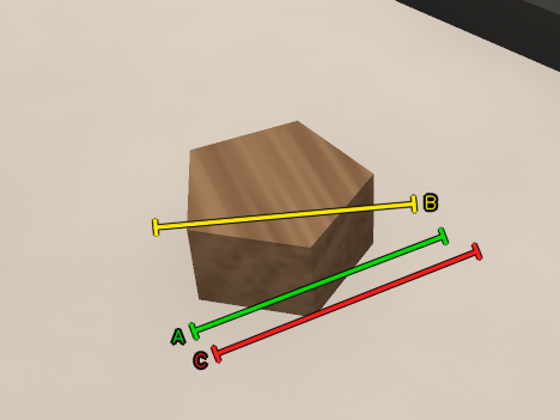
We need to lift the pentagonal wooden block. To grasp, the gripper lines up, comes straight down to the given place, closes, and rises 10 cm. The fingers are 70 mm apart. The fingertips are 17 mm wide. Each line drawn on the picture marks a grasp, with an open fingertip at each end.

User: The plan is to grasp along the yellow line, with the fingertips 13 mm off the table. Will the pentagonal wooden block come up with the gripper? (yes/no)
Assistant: yes
